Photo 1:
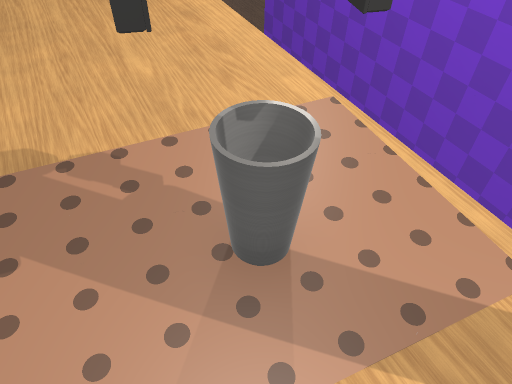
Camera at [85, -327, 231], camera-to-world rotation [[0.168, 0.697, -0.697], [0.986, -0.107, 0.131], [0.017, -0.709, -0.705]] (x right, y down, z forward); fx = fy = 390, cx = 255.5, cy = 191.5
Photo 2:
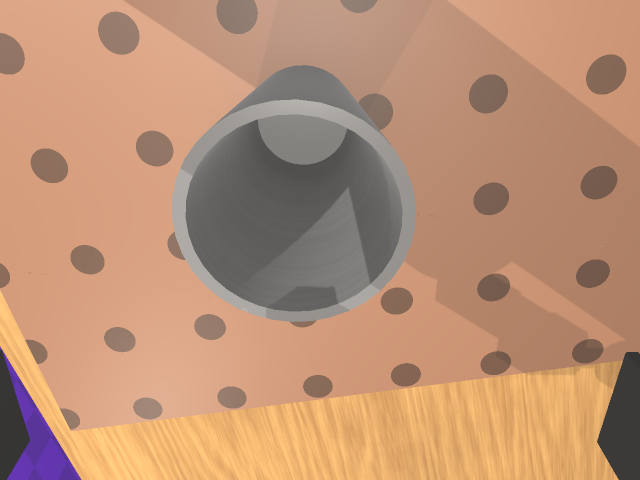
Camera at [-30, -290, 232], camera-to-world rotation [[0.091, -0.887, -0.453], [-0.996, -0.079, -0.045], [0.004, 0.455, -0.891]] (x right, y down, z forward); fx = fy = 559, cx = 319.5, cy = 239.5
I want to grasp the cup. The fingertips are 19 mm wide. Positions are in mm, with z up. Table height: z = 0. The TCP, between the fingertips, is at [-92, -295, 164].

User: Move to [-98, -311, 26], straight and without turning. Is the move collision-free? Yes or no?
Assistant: No

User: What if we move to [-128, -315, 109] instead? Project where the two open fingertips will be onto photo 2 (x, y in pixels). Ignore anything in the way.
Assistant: [204, 358] and [541, 360]
